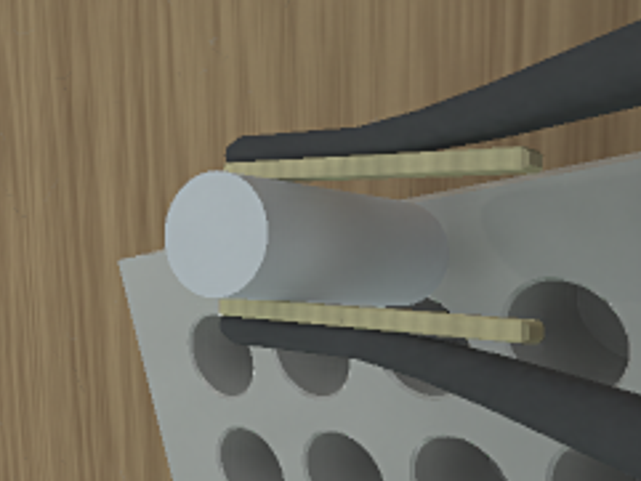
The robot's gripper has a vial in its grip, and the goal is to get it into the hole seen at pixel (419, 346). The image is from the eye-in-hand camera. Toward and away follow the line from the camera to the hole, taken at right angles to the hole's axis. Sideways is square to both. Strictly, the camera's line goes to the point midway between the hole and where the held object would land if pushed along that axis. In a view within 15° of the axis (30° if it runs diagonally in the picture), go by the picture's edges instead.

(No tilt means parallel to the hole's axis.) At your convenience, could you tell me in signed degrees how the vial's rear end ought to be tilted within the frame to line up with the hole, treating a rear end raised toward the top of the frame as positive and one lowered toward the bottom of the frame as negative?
-11°

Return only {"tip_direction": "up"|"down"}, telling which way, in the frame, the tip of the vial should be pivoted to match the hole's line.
{"tip_direction": "up"}

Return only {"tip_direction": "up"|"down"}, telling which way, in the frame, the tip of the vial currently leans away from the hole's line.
{"tip_direction": "down"}

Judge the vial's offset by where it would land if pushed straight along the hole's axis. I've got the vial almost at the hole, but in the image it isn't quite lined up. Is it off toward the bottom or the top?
top

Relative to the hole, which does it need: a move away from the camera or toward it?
away

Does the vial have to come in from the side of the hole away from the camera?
No

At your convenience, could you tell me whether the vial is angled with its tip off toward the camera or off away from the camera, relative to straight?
Away

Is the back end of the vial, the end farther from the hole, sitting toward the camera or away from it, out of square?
Toward the camera
